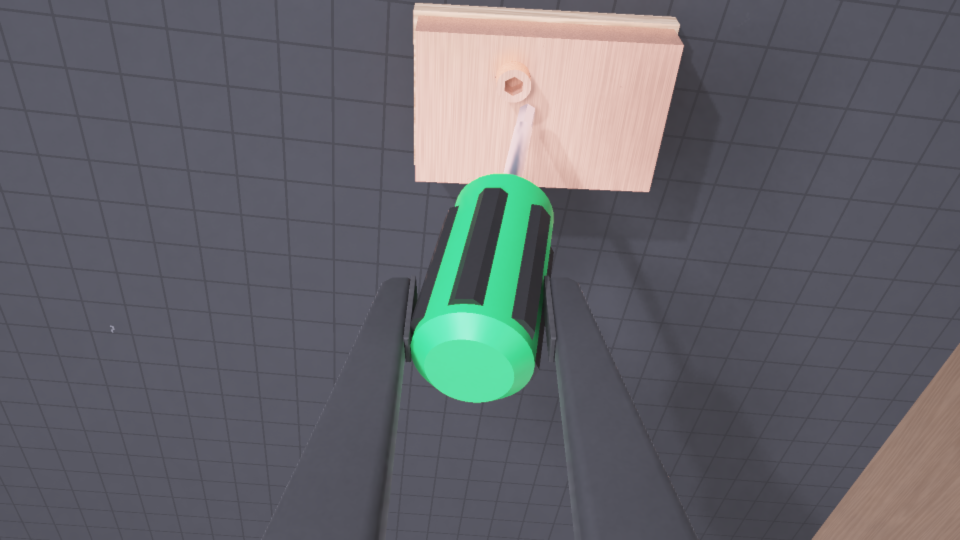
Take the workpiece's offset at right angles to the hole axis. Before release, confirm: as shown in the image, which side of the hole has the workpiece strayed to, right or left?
Right

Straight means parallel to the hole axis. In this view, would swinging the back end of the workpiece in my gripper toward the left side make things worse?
Yes

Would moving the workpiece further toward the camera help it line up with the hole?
Yes
